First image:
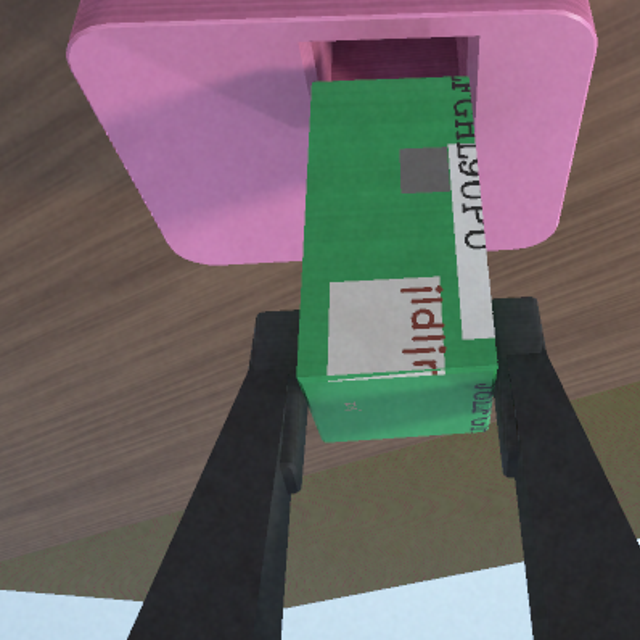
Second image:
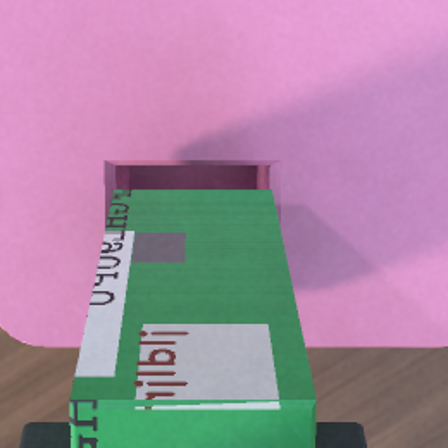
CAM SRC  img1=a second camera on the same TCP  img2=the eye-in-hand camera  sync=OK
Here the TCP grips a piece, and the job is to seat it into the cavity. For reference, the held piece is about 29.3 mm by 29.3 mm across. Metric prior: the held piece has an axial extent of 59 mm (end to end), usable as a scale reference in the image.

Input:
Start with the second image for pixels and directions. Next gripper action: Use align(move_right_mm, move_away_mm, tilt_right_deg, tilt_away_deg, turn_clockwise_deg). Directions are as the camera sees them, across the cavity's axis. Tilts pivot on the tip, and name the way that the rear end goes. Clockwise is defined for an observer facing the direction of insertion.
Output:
align(-0.1, 0.1, 0, 0, 0)

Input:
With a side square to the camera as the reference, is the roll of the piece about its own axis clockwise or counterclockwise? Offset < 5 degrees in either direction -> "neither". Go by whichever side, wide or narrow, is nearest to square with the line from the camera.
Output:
neither

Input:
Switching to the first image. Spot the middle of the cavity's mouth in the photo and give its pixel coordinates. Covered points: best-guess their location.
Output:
(394, 98)

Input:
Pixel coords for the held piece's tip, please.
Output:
(394, 126)

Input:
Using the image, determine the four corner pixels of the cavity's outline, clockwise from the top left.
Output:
(310, 49), (469, 43), (465, 140), (329, 146)

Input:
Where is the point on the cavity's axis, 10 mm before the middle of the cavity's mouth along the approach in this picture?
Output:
(395, 136)

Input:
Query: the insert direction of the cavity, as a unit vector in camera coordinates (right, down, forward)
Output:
[-0.08, -0.82, 0.57]

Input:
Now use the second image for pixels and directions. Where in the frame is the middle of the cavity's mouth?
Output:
(192, 242)

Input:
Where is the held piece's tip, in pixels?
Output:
(193, 261)

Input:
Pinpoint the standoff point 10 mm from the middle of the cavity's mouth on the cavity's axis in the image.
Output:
(192, 269)

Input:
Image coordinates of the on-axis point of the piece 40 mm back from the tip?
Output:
(193, 406)

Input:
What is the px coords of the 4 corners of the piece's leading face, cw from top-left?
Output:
(118, 191), (268, 191), (266, 329), (119, 329)

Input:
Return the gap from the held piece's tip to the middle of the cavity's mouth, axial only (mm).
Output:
7.2 mm

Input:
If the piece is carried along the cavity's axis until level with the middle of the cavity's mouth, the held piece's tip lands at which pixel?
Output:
(193, 242)

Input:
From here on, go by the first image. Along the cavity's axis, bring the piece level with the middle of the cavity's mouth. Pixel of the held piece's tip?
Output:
(393, 99)
